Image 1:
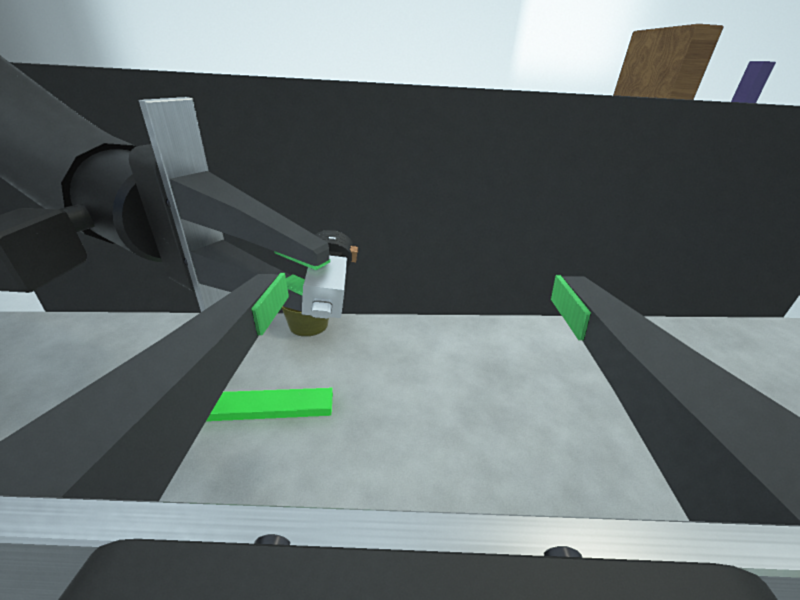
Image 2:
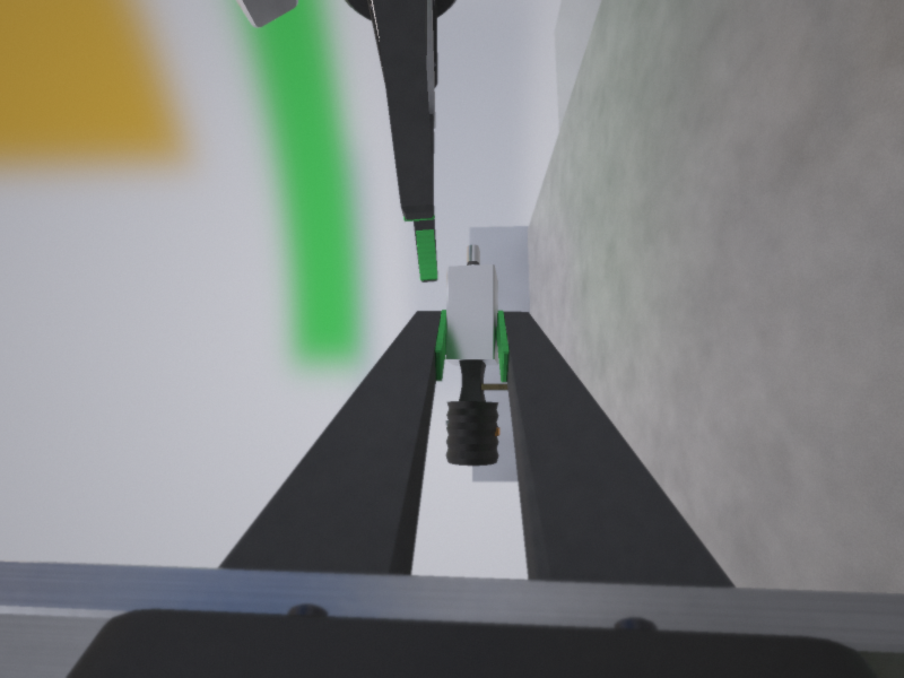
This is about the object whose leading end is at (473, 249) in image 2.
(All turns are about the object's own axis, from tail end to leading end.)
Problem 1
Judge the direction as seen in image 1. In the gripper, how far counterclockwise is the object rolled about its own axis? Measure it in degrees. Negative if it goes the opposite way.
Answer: -8
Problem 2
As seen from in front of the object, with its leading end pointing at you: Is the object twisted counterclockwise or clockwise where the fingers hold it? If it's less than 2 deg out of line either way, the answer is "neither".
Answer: clockwise
